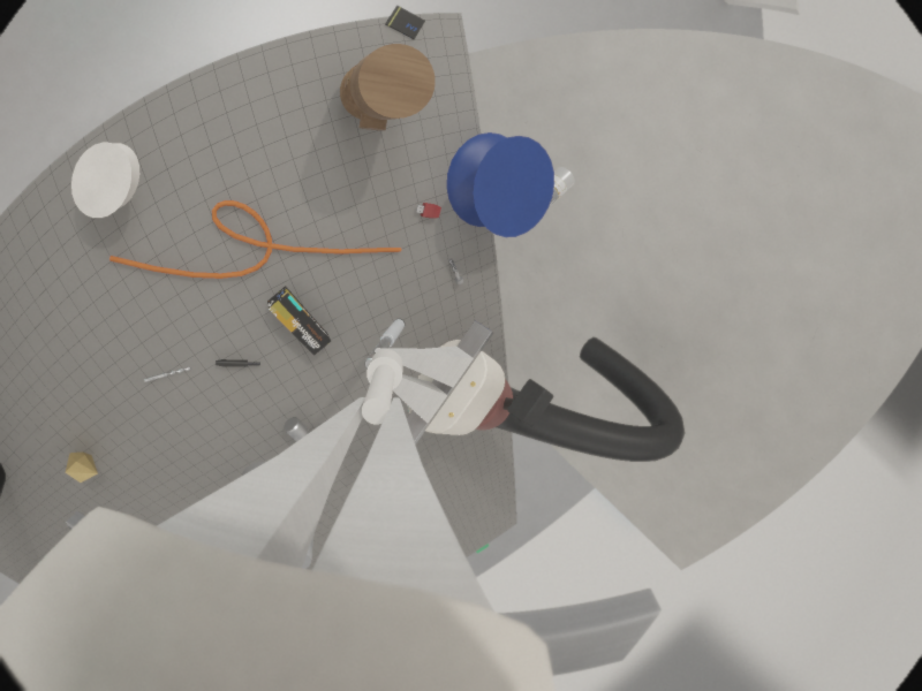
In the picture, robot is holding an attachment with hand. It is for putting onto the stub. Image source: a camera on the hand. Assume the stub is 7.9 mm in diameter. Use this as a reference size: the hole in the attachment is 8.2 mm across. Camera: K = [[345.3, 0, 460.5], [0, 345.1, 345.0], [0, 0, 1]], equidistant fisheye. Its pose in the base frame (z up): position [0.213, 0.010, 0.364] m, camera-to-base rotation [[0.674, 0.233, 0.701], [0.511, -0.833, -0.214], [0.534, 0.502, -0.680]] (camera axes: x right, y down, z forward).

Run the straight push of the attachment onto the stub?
No. Swing the attachment's rear end 7° left and 4° down in the image, pivoting on its leading end. Shift the attachment 13.1 mm left and 3.1 mm down in the image. Then push it straight on.
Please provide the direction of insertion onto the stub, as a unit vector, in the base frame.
[0.60, 0.01, -0.80]
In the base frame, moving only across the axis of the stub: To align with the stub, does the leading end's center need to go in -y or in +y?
-y
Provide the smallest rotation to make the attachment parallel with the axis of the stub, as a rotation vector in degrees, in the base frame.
[6, -4, 4]
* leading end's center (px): (386, 365)
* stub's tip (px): (369, 364)
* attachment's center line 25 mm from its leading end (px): (383, 377)
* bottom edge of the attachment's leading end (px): (387, 380)
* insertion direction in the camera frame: [-0.02, -0.27, 0.96]
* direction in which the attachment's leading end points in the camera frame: [-0.14, -0.20, 0.97]
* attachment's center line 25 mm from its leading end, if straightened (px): (377, 380)
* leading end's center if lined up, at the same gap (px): (365, 370)
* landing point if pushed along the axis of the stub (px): (389, 359)
